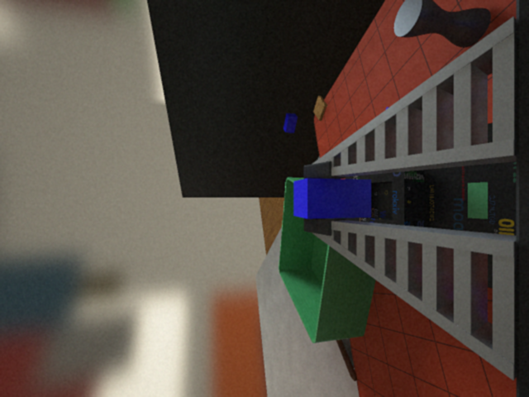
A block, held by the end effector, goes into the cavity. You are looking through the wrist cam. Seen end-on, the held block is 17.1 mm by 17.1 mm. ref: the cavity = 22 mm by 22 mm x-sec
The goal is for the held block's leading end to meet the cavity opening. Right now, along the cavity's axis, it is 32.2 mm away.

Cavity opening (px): (374, 200)
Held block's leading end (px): (359, 198)
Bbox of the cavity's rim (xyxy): [358, 181, 392, 220]
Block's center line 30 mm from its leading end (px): (301, 198)
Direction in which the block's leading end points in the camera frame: [0.98, 0.00, 0.21]
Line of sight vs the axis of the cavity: 34 degrees
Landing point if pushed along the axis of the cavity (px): (397, 198)
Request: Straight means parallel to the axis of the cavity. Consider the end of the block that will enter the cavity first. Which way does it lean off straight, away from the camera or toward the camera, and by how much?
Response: Toward the camera, 19°
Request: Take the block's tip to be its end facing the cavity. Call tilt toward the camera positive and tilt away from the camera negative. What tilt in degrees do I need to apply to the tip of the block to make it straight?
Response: -19°
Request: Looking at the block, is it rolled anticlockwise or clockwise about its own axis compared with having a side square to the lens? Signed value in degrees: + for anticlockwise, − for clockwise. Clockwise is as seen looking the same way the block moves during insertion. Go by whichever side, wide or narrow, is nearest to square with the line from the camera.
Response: 0
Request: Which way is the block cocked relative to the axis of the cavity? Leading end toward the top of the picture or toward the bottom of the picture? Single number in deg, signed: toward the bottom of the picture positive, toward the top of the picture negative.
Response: 0
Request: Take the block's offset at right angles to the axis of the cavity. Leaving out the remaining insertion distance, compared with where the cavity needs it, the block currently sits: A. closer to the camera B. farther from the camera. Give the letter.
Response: A
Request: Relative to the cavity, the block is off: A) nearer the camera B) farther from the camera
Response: A
